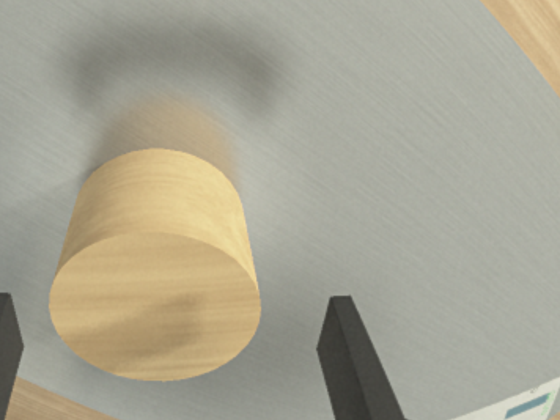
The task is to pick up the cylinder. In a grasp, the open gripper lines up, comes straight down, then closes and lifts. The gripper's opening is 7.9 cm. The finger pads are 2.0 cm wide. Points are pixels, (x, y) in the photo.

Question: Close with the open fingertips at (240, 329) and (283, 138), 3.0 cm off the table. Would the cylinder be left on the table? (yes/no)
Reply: yes
